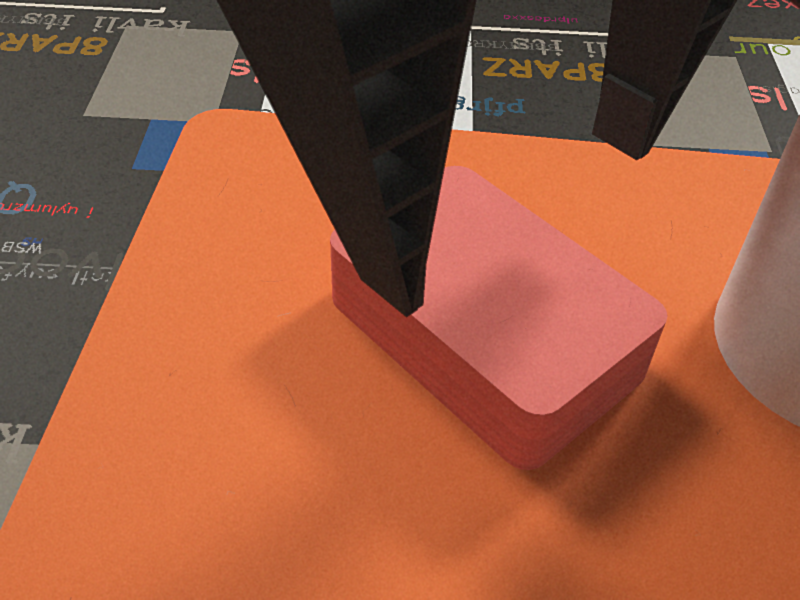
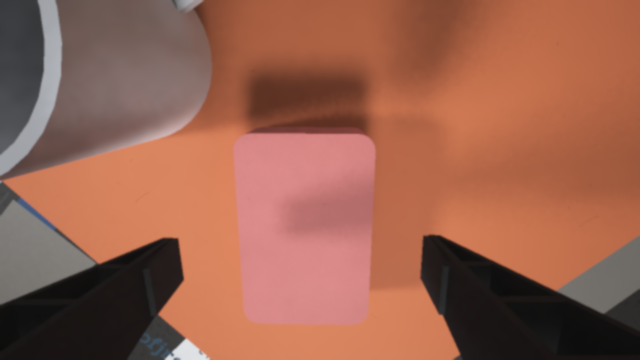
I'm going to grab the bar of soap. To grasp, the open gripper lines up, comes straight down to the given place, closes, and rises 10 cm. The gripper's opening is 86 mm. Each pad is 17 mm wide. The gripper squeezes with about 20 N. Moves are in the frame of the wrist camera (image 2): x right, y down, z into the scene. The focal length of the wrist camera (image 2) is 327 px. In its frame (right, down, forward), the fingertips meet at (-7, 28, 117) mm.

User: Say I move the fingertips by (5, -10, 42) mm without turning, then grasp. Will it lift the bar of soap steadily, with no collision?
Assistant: Yes

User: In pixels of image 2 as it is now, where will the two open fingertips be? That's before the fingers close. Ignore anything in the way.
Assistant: (227, 218) and (404, 216)
